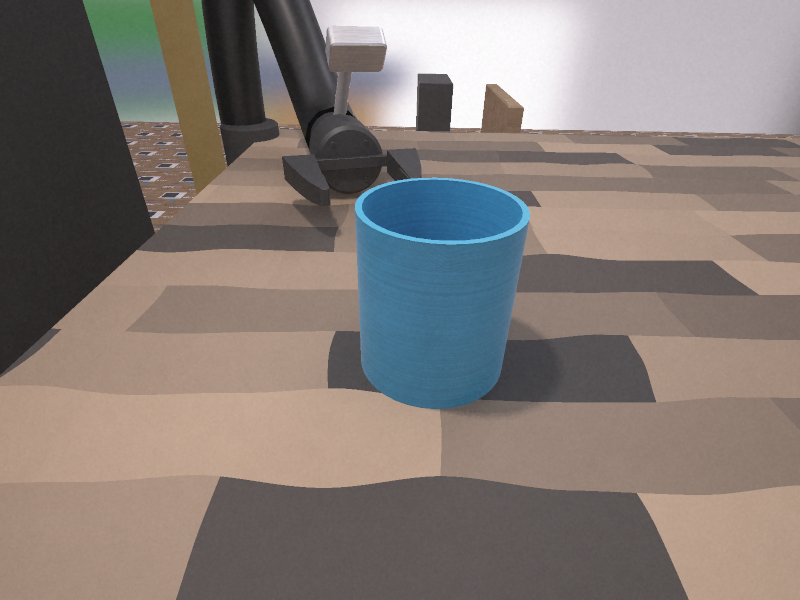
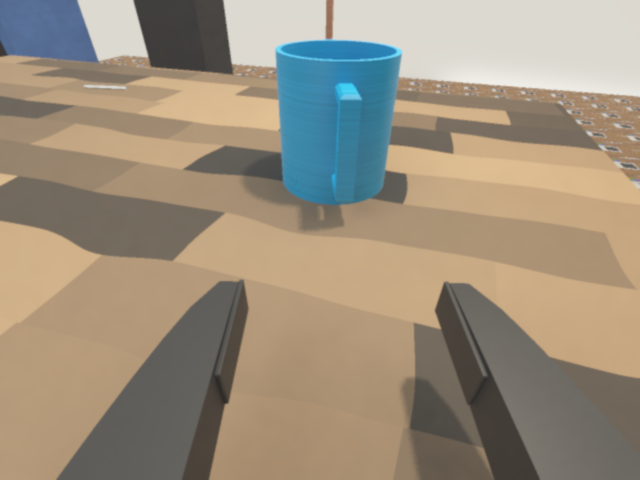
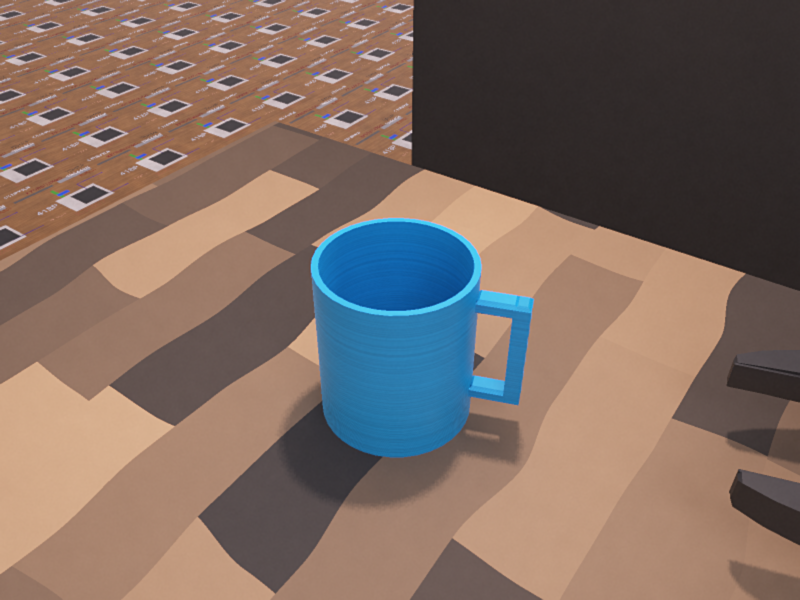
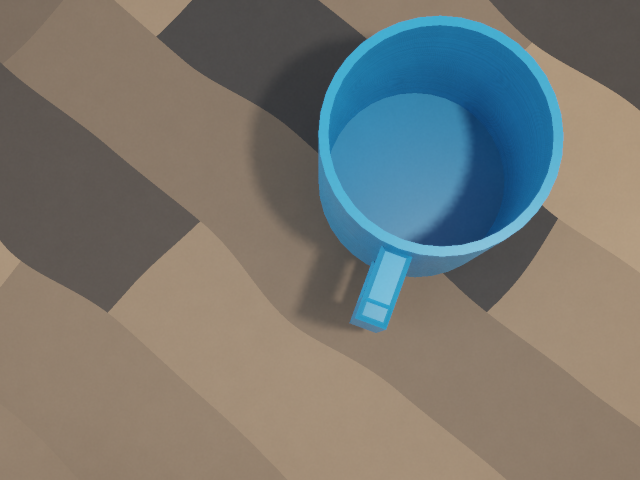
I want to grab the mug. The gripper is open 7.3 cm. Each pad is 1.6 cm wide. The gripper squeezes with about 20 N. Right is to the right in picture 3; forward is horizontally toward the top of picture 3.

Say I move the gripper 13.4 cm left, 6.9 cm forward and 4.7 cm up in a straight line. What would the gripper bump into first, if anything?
The mug
